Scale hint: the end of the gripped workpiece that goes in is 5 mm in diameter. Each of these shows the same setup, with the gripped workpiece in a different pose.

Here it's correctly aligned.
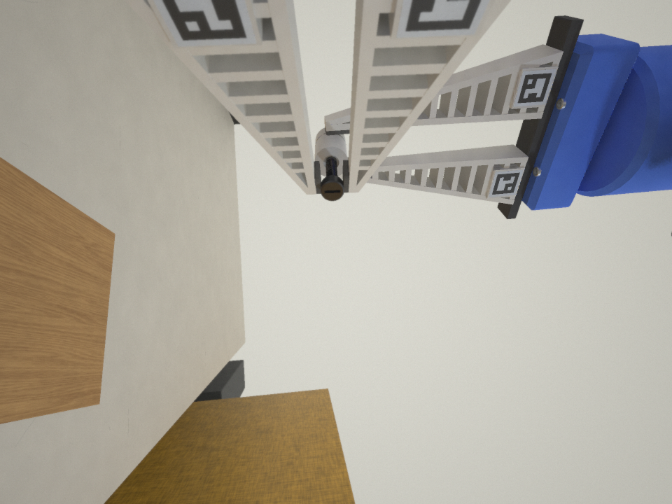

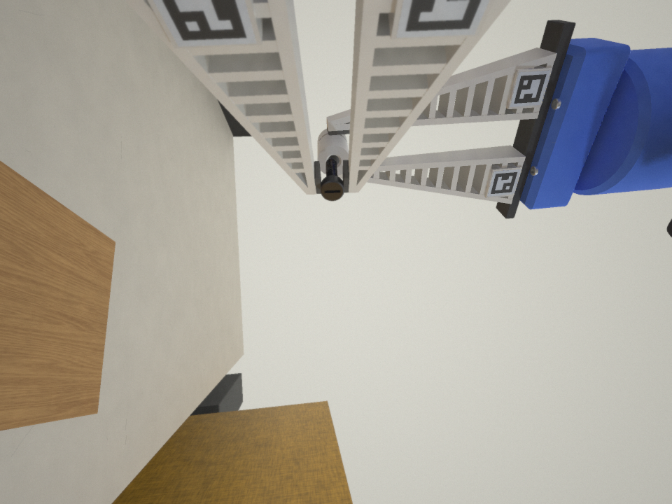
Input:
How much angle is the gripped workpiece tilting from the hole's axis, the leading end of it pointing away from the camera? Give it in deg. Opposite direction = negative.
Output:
-2

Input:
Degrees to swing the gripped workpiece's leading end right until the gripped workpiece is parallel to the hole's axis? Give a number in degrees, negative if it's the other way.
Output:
-1

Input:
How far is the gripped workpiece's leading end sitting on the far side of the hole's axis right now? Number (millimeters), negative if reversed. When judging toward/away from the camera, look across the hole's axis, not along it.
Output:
-1.2
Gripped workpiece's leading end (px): (331, 162)

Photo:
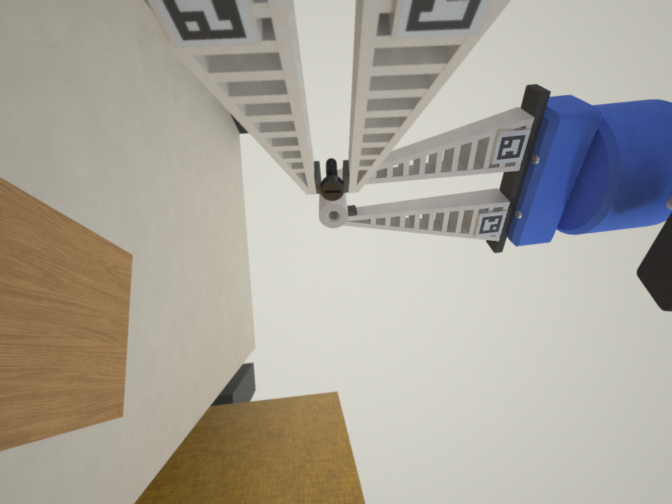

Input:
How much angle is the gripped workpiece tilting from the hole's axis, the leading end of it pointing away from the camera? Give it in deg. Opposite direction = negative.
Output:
0

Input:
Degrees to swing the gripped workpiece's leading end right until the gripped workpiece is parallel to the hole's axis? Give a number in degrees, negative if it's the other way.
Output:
0

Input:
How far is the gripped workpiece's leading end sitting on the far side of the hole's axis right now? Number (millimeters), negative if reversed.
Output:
-32.1
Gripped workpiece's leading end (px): (331, 162)

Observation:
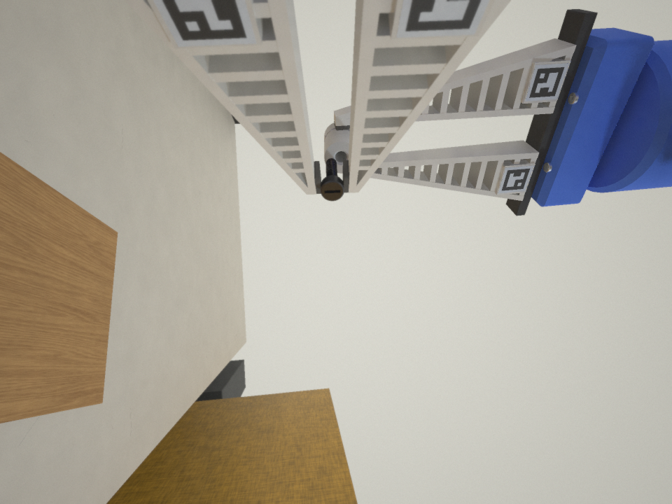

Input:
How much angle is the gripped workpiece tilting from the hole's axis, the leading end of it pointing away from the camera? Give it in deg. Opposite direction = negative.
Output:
0

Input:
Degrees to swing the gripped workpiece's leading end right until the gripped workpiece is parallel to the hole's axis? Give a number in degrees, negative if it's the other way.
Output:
0

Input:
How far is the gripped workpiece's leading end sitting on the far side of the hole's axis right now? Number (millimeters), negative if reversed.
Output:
2.1
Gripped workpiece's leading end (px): (331, 162)

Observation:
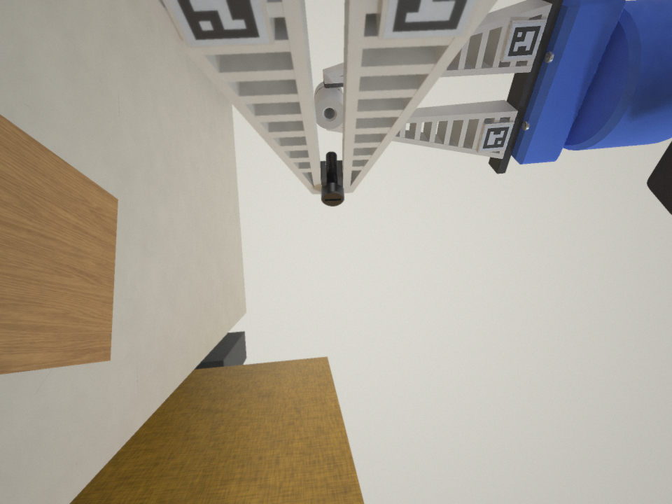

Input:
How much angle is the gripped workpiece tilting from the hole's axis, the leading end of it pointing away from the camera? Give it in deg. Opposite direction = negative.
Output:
-15

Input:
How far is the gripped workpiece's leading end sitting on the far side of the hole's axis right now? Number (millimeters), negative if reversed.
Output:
7.5
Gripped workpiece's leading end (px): (331, 155)

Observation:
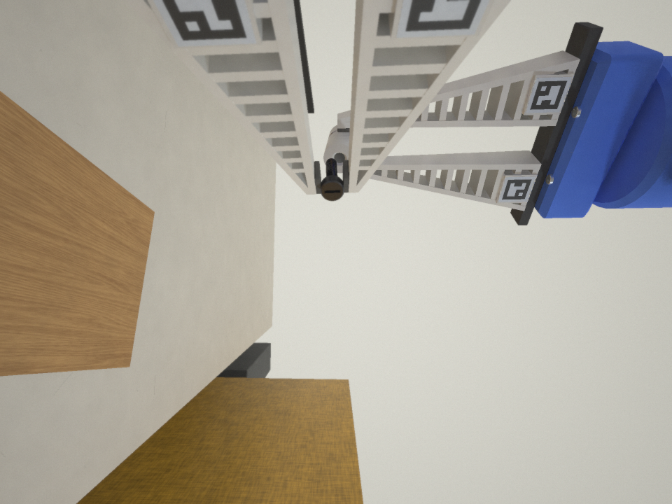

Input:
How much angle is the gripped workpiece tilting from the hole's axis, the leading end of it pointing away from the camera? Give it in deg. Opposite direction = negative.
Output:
3

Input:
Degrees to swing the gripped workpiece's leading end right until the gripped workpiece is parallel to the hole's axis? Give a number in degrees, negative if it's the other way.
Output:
7

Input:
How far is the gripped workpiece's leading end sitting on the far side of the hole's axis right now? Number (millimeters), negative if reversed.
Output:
-1.8
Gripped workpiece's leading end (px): (331, 162)

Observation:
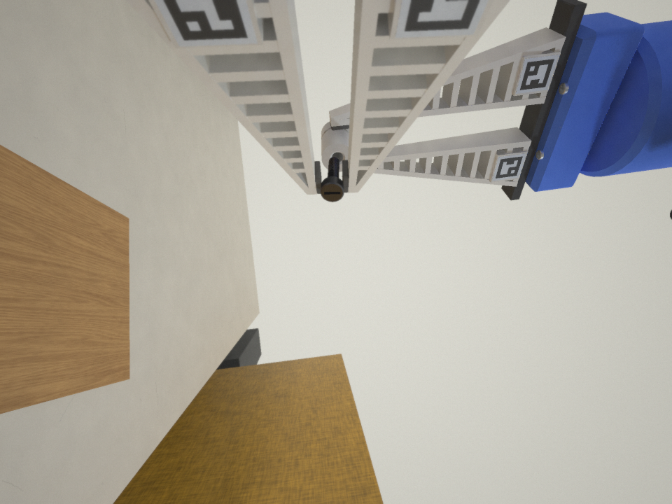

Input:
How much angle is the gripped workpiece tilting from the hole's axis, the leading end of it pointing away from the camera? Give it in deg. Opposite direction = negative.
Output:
2

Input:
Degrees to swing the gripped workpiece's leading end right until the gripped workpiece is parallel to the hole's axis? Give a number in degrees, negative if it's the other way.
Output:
-3

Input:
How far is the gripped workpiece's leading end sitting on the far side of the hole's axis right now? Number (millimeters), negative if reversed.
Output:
-2.7
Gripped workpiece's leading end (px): (334, 161)

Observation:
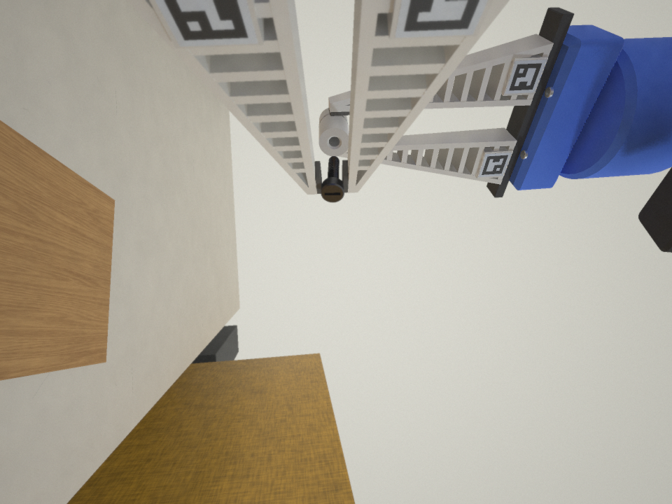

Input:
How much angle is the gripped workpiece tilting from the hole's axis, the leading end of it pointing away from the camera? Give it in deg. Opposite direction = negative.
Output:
0

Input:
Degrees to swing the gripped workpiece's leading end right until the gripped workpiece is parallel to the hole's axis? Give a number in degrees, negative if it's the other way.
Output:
-3

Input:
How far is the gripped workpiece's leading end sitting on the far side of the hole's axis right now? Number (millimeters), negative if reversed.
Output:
-1.1
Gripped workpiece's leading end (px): (333, 160)
